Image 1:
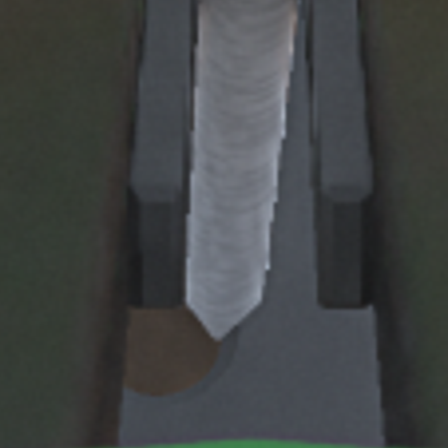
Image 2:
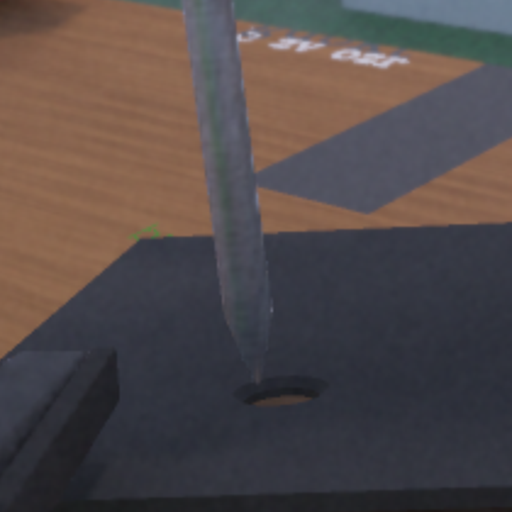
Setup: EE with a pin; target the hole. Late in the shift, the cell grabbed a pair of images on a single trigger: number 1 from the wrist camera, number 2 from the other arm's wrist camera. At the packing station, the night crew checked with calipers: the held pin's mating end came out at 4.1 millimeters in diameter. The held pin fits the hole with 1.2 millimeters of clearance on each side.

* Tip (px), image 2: (257, 382)
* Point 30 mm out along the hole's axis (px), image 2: (248, 35)
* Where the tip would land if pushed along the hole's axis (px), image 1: (217, 335)
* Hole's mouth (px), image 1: (158, 330)

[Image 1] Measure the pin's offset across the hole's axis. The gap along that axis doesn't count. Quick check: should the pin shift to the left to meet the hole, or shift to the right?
It should shift to the left.
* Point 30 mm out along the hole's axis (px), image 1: (139, 39)
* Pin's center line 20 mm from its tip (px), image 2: (227, 153)
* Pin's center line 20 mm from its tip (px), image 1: (234, 152)

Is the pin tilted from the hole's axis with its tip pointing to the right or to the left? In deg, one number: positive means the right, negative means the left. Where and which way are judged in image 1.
-3
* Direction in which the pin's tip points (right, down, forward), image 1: [-0.05, 0.54, 0.84]
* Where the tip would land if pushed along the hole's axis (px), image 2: (257, 384)
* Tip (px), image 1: (217, 333)
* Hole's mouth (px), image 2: (281, 390)

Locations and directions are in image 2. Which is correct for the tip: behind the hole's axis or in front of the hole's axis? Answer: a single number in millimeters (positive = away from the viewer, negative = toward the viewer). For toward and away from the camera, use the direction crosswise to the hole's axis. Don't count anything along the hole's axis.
2.3
